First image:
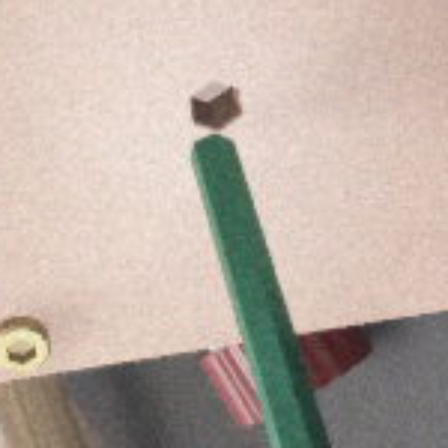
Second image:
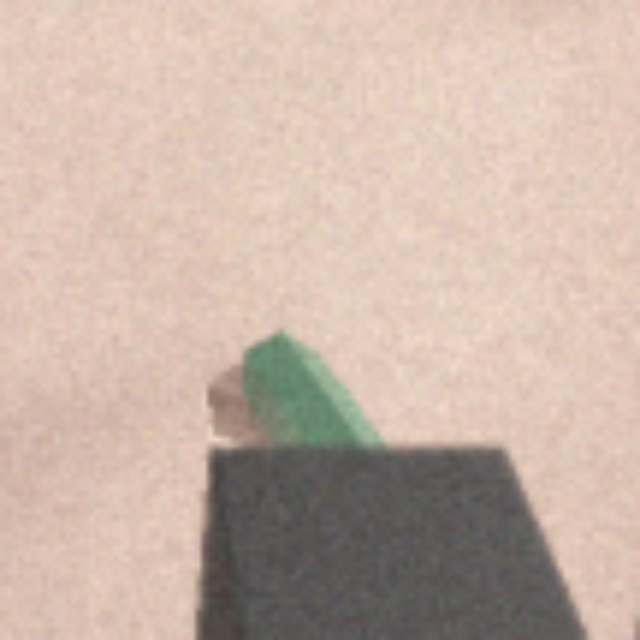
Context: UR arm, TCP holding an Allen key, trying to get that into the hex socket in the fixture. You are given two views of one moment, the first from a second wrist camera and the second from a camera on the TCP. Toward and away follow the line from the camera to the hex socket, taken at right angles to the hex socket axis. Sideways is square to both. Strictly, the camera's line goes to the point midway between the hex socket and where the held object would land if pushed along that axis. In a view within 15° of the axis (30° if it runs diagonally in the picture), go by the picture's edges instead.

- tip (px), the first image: (211, 147)
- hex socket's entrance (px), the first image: (217, 106)
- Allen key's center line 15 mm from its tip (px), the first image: (254, 291)
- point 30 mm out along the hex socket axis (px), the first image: (315, 334)
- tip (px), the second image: (280, 373)
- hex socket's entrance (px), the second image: (253, 407)
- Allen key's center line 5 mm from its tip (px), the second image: (301, 404)
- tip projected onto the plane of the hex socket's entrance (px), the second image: (271, 351)
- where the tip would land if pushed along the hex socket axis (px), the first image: (206, 135)
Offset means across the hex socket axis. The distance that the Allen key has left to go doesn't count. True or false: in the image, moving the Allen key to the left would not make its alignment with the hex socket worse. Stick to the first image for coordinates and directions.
False
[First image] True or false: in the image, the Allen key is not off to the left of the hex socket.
False
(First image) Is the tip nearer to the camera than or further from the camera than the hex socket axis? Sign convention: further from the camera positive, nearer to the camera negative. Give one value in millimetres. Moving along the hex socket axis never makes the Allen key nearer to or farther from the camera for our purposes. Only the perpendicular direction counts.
2.3
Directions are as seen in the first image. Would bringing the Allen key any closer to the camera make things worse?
No
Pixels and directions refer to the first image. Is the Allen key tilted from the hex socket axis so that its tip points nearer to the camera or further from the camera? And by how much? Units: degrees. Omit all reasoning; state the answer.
15° nearer
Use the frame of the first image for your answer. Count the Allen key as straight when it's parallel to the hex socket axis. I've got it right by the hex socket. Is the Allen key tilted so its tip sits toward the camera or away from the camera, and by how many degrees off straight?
Tip toward the camera, 15°
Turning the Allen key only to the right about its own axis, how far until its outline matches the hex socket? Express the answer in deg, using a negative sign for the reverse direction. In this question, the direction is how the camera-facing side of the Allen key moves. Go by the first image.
-10
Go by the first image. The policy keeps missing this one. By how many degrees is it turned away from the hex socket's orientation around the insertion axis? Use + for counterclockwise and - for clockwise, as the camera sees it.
-10°
